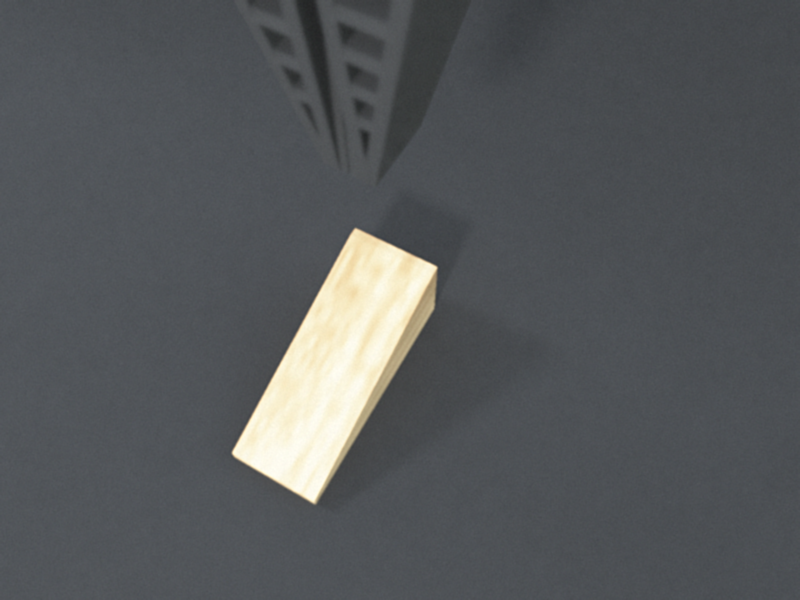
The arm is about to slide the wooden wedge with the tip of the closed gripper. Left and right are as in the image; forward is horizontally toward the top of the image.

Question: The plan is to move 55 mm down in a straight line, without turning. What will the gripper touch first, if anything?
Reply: The wooden wedge
